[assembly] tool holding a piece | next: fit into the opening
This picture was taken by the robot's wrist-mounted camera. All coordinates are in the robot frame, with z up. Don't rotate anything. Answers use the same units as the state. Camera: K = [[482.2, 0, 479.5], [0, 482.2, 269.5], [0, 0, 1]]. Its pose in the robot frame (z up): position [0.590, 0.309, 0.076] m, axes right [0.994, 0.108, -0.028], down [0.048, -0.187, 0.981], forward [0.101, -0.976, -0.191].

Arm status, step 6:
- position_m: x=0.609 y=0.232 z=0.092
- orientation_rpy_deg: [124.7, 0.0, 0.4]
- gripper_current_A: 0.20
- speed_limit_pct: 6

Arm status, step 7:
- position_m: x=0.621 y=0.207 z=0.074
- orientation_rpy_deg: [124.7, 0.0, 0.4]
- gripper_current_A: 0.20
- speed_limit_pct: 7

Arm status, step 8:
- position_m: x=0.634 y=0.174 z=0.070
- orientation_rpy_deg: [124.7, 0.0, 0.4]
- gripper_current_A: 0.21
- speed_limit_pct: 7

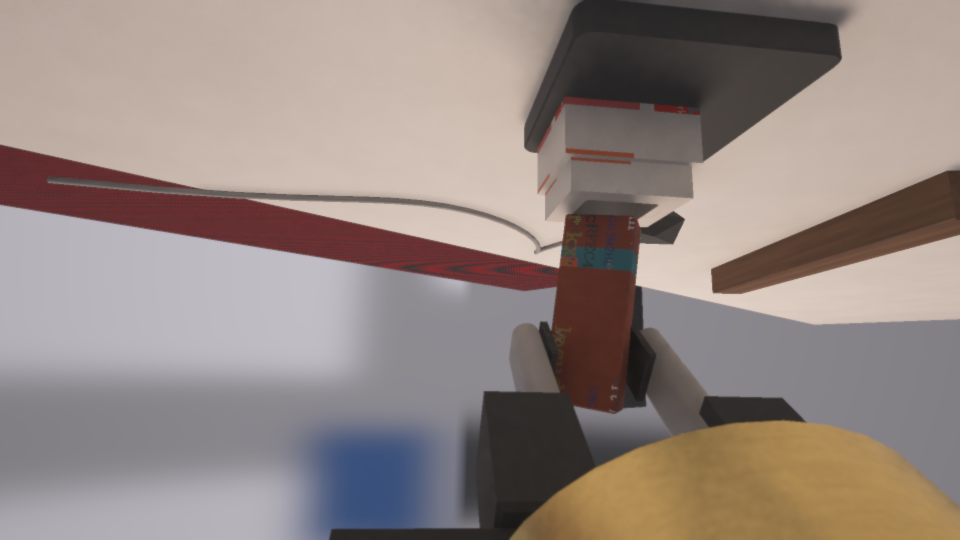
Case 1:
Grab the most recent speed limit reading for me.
7%

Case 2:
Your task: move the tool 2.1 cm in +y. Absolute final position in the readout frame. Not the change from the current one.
x=0.634 y=0.195 z=0.070

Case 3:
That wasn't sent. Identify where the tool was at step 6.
x=0.609 y=0.232 z=0.092

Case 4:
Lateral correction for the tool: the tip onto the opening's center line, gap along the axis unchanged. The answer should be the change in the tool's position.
x=0.001 y=0.003 z=0.000
